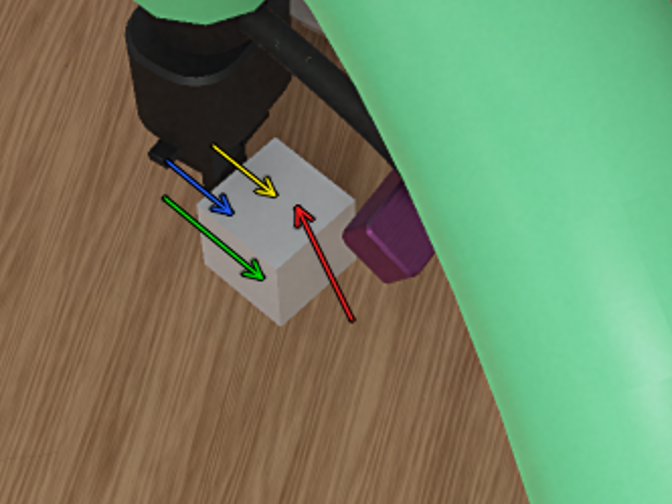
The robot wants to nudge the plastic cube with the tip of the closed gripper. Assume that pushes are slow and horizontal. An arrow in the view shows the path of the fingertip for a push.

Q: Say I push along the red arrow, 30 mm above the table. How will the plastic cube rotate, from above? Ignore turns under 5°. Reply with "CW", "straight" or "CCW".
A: CCW

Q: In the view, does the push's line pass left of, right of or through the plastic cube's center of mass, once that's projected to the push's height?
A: Right of it

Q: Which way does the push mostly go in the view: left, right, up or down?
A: up

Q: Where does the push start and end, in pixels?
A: From (352, 319) to (297, 208)
